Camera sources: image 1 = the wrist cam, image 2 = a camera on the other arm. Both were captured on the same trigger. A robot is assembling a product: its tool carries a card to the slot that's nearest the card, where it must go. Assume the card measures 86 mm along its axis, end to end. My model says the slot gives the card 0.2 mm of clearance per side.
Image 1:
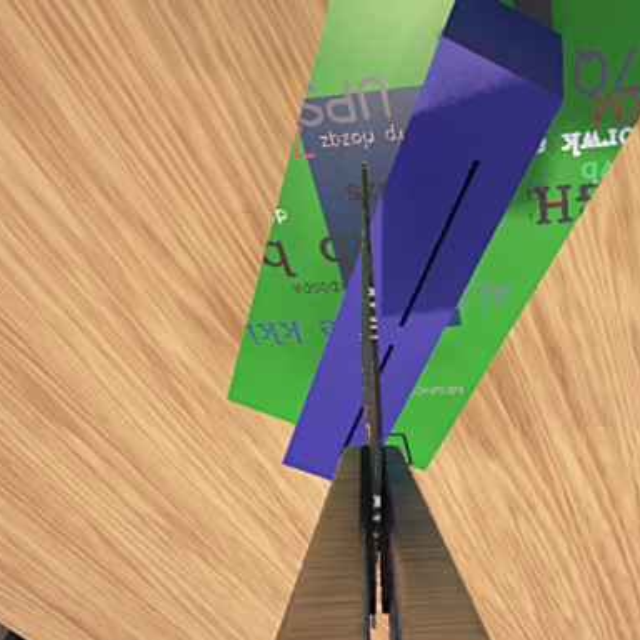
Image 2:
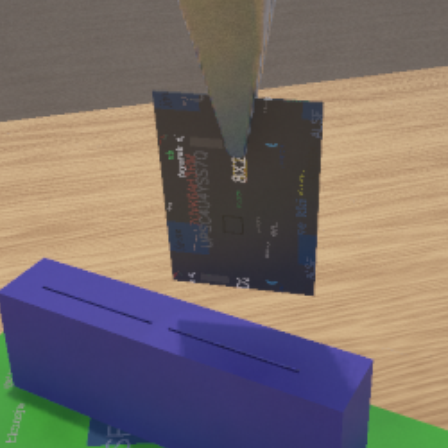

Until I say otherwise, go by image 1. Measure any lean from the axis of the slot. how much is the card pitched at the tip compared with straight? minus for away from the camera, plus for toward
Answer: -4°

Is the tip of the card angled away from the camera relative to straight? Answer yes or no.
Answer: yes

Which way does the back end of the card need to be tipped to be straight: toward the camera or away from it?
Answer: The back end needs to be tipped away from the camera.

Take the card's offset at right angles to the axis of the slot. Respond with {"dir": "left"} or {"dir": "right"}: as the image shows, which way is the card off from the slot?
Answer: {"dir": "left"}

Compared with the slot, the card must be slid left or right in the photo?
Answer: Right

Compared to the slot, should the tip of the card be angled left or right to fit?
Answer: Right.

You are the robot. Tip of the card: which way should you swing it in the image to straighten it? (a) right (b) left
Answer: a

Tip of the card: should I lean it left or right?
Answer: Right.

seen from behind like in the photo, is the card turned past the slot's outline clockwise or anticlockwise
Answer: anticlockwise

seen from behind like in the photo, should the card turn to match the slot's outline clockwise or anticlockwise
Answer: clockwise

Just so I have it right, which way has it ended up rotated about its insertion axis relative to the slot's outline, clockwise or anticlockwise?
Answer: Anticlockwise
